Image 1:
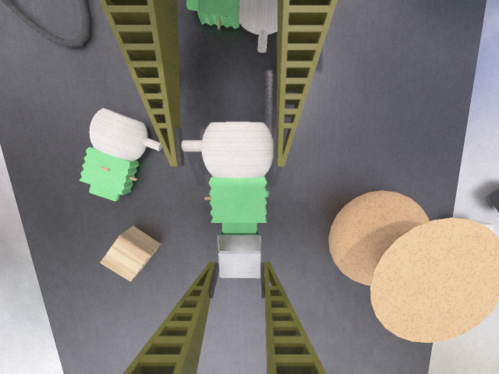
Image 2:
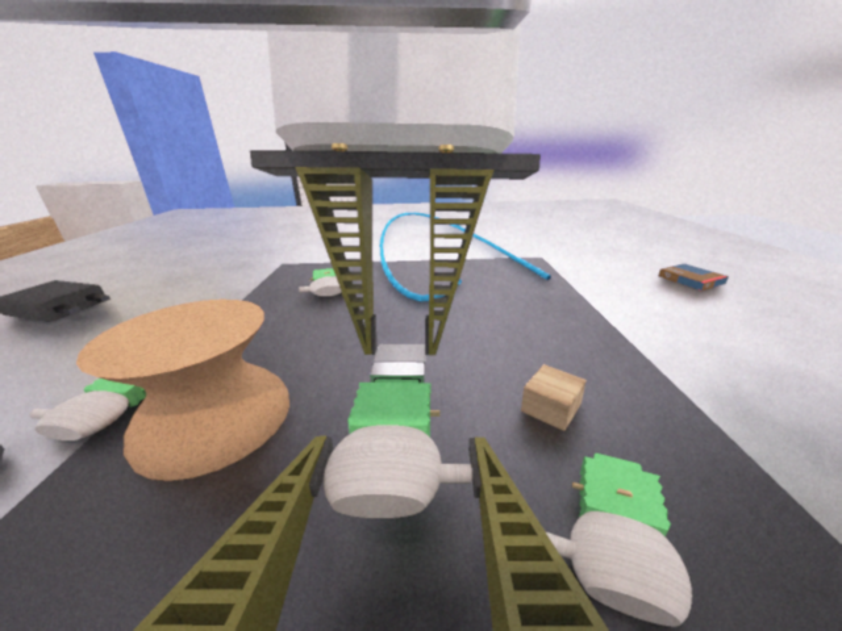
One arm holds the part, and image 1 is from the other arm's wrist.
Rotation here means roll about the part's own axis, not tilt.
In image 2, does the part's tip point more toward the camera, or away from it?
away
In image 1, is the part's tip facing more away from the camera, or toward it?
away
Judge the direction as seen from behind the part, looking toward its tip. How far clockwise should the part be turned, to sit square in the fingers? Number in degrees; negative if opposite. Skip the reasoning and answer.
0.0
